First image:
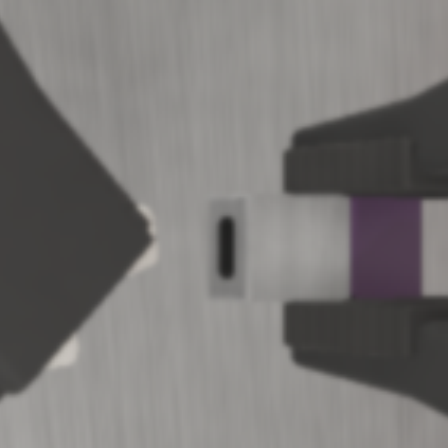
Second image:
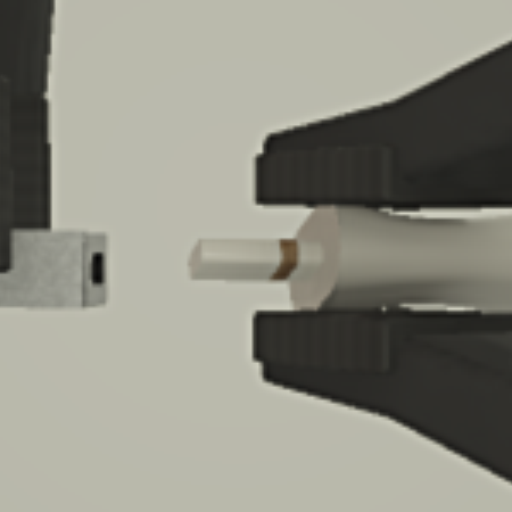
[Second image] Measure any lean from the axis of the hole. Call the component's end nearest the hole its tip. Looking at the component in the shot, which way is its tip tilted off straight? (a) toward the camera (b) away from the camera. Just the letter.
a
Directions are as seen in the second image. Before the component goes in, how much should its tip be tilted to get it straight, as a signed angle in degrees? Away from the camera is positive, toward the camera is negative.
+21°
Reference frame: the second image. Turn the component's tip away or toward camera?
away
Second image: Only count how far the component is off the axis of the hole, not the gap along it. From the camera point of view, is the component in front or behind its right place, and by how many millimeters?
In front, 1.4 mm
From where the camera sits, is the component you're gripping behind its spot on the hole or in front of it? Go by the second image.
In front
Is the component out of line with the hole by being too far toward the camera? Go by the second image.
Yes
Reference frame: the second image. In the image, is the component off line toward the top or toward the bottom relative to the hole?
Toward the top
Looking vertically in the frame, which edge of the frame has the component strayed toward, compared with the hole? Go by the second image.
The top edge
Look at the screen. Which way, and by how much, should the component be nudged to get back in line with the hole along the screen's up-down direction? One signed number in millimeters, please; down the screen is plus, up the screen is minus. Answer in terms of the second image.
+1.1 mm
